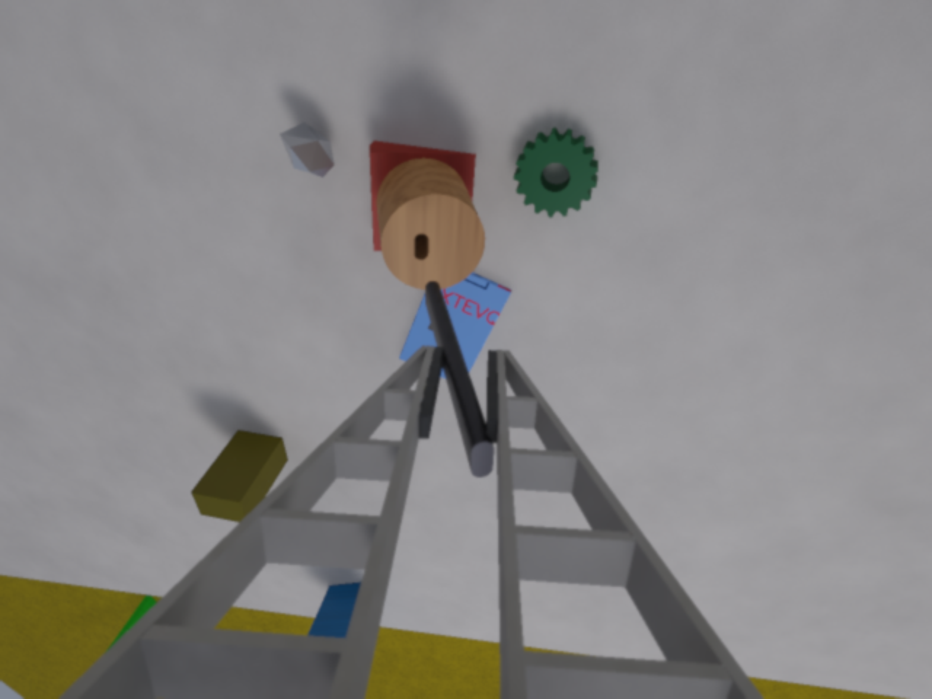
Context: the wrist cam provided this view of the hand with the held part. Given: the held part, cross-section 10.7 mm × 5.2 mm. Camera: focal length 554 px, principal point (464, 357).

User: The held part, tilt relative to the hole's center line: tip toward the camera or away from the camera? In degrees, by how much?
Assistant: Away, 4.4°

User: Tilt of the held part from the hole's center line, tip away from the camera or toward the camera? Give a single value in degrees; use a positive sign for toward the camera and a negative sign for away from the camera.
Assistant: -4.4

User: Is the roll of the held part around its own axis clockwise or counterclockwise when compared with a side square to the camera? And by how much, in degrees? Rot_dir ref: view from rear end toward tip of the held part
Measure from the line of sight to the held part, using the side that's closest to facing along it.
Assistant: Clockwise, 14.4°

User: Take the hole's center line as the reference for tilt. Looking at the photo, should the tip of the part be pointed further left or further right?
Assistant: It should be pointed further right.

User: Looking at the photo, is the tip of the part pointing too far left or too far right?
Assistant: It's pointing too far left.

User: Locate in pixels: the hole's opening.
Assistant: (421, 246)

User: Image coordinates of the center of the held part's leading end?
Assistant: (432, 295)

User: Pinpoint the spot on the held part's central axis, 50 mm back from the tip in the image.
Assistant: (458, 379)

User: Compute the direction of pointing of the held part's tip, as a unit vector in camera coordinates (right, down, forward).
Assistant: [-0.18, -0.54, 0.82]

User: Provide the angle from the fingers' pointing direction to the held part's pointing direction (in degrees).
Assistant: 16.3°

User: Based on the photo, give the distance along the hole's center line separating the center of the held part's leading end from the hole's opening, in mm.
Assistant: 36.2 mm

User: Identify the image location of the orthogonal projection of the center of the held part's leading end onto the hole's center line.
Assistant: (432, 295)

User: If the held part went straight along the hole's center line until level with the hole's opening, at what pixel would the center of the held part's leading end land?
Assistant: (421, 246)
